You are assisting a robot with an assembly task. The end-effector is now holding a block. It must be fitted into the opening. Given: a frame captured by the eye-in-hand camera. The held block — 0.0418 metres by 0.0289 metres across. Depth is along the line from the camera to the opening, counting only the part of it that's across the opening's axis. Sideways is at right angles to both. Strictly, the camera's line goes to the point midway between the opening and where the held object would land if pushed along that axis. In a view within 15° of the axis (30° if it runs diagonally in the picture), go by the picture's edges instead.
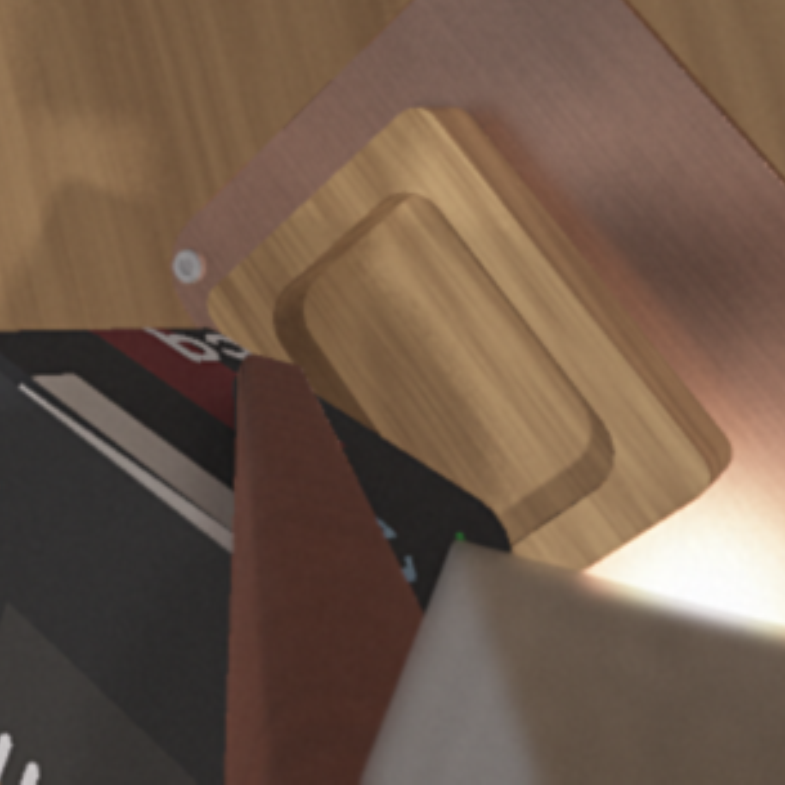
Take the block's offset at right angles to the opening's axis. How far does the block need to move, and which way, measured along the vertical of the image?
8.4 mm toward the top
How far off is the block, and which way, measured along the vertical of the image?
8.4 mm toward the bottom
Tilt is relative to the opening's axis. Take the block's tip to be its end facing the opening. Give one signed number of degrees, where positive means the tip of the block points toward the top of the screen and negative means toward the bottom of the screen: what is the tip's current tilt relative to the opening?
-9.7
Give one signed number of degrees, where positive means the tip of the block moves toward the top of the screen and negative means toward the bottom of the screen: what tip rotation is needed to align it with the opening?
9.7
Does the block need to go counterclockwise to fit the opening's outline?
No
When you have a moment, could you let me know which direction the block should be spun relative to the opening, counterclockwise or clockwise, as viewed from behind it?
Clockwise
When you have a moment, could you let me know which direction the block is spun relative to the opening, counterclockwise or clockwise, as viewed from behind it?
Counterclockwise
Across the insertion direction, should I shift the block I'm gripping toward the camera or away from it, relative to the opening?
I should shift it away from the camera.
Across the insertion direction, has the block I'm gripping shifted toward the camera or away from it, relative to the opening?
It has shifted toward the camera.
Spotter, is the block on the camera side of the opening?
Yes
